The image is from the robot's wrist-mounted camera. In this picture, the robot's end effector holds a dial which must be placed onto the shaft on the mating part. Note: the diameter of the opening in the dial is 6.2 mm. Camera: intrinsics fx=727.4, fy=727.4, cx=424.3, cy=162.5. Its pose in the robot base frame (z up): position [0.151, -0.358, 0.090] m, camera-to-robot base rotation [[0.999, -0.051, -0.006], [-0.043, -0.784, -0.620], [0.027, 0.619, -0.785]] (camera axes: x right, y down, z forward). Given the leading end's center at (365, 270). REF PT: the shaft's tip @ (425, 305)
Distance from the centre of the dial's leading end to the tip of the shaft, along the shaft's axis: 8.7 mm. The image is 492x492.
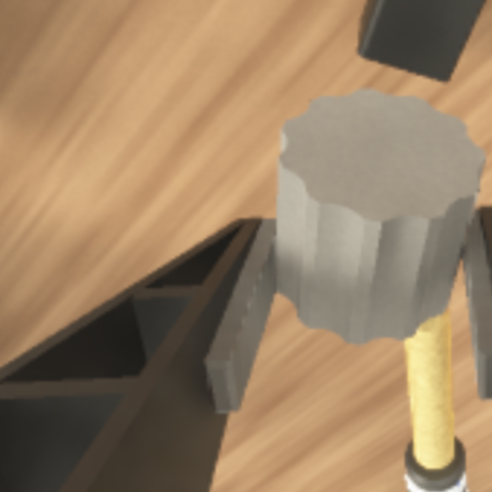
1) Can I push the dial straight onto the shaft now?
Not yet. Swing the dial's tail end 11.2° left and 2.3° away from the camera, pivoting on its leading end. Move the dial 6.5 mm right and 1.5 mm away from the camera. Then slide it straight on.
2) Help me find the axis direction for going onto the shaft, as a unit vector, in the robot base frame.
[0.00, -1.00, 0.00]
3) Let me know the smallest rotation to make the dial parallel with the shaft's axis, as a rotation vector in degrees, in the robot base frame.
[-1, 0, 11]
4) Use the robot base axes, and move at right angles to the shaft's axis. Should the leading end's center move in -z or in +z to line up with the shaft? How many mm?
-z, 2.0 mm
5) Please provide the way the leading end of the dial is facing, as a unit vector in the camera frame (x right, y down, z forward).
[-0.15, 0.76, 0.63]
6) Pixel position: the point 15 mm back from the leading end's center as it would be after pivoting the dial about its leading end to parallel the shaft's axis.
(351, 164)
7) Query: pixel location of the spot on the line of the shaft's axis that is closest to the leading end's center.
(422, 254)
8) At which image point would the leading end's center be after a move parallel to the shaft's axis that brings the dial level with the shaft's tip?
(372, 321)
